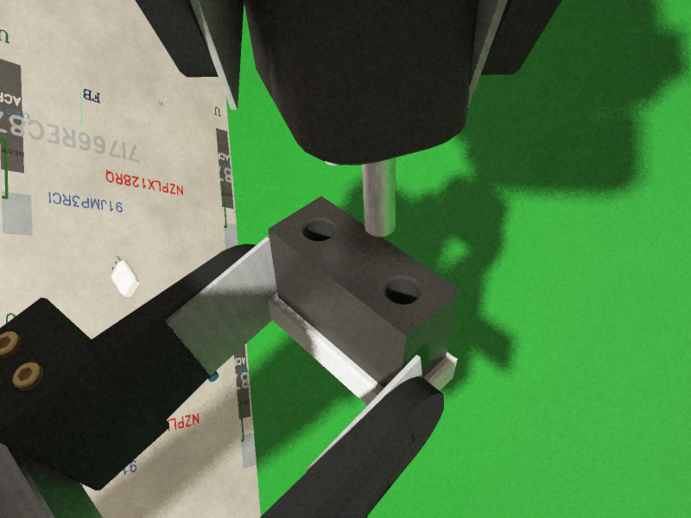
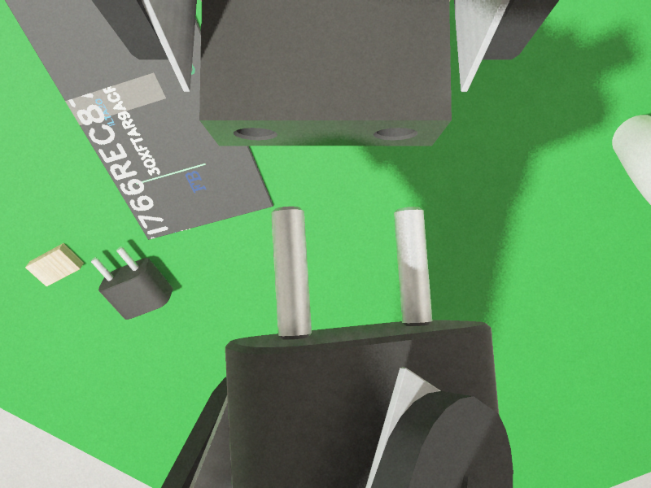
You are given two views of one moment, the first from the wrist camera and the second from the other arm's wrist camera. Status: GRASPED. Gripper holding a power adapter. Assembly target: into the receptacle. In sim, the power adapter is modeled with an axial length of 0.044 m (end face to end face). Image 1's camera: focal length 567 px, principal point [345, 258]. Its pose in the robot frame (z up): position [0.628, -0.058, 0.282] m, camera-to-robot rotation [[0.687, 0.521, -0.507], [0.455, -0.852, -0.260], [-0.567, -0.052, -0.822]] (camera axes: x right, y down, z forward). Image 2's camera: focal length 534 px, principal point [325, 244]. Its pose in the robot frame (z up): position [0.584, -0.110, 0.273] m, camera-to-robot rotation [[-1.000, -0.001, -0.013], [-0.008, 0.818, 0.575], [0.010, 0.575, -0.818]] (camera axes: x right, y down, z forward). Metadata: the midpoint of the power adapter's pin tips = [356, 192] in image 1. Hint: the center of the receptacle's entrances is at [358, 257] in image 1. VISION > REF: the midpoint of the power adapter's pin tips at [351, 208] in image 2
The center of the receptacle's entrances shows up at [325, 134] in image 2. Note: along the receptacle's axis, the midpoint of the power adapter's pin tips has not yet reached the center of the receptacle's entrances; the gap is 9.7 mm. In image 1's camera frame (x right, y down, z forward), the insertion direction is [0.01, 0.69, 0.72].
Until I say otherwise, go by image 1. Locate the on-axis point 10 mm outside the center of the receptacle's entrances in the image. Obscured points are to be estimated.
[359, 211]
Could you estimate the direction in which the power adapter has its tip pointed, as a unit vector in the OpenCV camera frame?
[0.06, 0.72, 0.69]
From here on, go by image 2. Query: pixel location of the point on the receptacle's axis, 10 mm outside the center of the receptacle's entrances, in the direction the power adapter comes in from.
[325, 207]
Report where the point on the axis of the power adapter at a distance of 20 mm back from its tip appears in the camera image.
[361, 352]
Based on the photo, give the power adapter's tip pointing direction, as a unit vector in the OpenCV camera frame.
[-0.07, -0.99, 0.08]
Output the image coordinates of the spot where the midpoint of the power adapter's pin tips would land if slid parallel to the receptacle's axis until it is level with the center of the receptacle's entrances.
[350, 140]
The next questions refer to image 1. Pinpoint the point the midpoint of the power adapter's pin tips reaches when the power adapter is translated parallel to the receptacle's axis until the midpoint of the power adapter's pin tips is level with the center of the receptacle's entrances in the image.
[356, 237]
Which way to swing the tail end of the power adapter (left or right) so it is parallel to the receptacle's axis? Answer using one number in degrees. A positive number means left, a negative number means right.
-2.9
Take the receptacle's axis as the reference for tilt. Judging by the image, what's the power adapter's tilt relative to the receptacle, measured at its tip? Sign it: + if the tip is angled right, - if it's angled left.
2.9°
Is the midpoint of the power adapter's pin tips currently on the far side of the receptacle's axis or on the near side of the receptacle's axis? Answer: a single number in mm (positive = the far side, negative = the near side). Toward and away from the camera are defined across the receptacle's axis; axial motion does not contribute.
4.7
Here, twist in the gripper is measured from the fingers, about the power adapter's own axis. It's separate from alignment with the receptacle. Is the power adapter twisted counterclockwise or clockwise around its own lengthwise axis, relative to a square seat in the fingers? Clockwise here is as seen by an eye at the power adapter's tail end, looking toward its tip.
Counterclockwise
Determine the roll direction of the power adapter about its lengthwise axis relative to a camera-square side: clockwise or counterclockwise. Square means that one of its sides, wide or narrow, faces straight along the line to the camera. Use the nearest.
Counterclockwise
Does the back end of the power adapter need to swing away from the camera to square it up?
No
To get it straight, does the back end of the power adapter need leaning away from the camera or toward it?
Toward the camera
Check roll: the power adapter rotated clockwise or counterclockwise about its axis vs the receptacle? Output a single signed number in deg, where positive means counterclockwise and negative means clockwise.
-24.4
